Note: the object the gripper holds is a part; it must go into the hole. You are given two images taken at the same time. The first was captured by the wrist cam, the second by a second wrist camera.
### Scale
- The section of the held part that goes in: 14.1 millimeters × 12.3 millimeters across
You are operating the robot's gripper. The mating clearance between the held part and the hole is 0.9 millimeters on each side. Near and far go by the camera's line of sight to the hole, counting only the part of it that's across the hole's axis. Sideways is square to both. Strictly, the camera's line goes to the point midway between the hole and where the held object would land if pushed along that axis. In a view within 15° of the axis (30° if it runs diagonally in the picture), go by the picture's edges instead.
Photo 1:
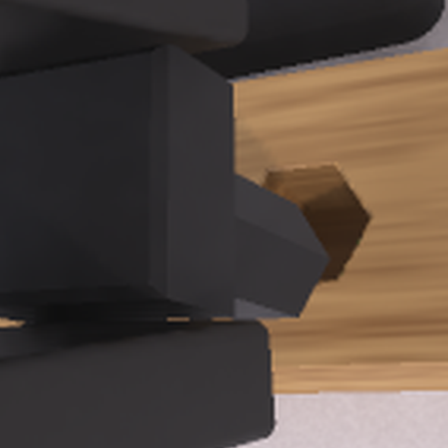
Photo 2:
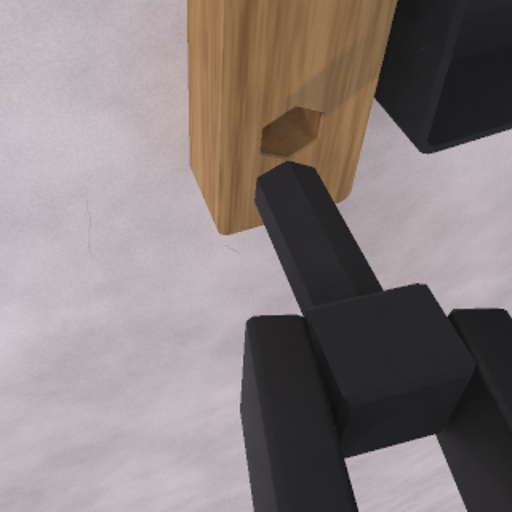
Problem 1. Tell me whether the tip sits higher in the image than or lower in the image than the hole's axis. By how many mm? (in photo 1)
Lower, 8 mm
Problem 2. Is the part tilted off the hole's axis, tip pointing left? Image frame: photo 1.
No
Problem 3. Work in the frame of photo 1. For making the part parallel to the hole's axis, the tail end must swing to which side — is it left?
No
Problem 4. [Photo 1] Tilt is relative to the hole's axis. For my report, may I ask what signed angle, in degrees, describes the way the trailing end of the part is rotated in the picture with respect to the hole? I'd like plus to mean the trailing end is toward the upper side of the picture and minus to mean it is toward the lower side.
-4°
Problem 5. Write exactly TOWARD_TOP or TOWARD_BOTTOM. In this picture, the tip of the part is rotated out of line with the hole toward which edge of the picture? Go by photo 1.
TOWARD_TOP
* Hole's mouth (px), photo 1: (301, 223)
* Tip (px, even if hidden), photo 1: (268, 263)
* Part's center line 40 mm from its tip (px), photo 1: (85, 191)
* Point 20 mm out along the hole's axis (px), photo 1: (241, 175)
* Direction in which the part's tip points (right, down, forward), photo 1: [0.57, 0.19, 0.80]
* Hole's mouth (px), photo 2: (291, 134)
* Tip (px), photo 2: (283, 183)
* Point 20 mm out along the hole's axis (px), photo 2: (337, 205)
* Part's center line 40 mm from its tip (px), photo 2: (380, 380)
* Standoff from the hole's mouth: 12 mm
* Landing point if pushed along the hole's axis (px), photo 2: (260, 142)
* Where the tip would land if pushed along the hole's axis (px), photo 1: (302, 286)
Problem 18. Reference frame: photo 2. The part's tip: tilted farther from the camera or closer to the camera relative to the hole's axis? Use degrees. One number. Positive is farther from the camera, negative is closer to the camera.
4
